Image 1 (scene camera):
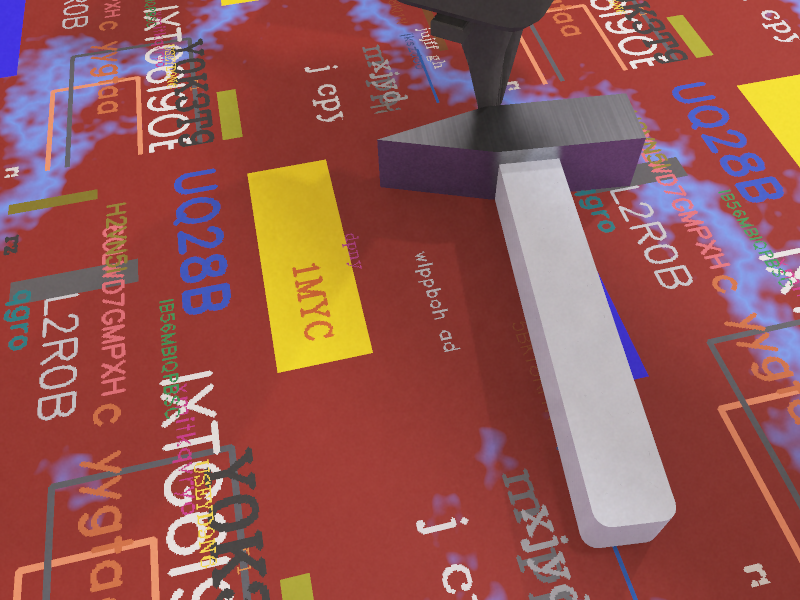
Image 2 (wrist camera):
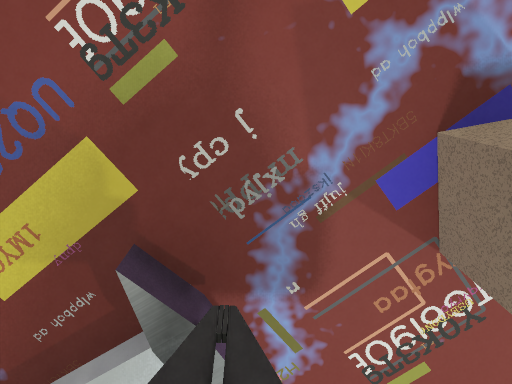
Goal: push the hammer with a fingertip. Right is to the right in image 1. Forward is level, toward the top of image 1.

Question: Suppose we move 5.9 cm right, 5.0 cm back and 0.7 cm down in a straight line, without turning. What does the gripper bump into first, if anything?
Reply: The hammer
